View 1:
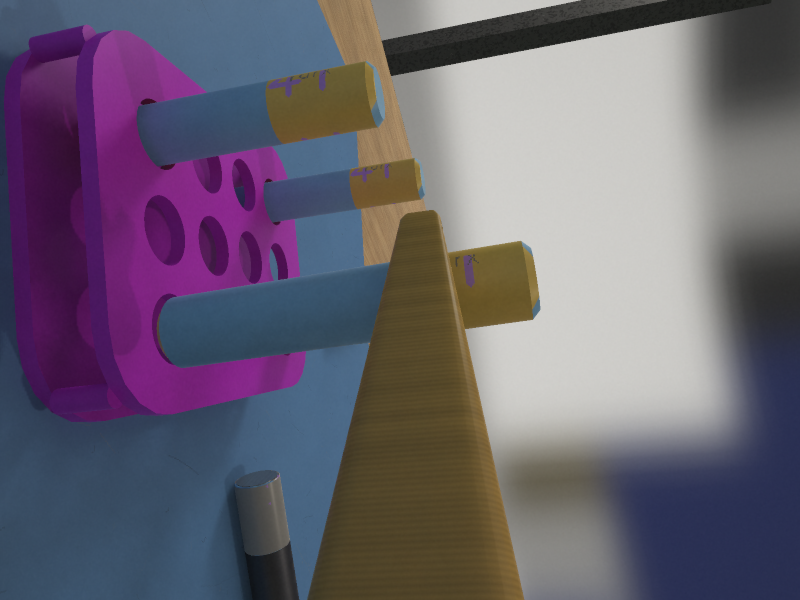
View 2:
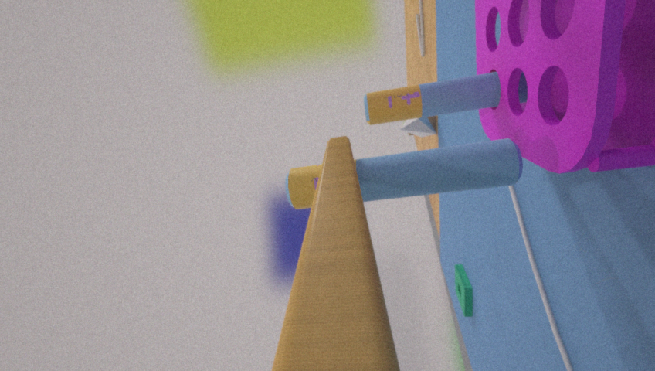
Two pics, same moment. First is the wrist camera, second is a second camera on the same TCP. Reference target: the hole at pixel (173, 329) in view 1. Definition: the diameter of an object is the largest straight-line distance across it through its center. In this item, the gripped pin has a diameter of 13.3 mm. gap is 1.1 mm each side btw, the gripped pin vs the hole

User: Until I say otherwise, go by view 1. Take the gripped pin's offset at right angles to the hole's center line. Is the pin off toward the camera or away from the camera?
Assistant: toward the camera
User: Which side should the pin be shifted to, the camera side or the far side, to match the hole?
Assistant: The far side, 16.3 mm.
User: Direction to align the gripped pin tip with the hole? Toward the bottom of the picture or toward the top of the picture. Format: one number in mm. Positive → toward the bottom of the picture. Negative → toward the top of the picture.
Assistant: -0.8
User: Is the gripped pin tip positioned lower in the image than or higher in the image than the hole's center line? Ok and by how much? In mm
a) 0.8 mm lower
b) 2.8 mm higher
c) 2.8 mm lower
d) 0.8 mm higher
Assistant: a
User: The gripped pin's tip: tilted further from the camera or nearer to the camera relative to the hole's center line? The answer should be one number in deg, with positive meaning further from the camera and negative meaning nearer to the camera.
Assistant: 1
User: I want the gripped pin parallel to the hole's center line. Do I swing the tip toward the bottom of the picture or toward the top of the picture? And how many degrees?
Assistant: up, 1°
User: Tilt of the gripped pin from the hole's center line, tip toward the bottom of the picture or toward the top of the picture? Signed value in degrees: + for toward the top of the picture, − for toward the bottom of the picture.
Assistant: -1
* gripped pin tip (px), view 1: (173, 333)
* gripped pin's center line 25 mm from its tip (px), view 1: (300, 314)
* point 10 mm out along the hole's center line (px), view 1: (216, 323)
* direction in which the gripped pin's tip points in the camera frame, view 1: [-0.97, 0.15, 0.18]
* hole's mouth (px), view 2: (551, 96)
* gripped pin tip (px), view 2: (514, 161)
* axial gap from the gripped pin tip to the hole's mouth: 9.8 mm
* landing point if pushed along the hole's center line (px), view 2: (553, 156)
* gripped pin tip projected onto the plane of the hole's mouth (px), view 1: (126, 339)
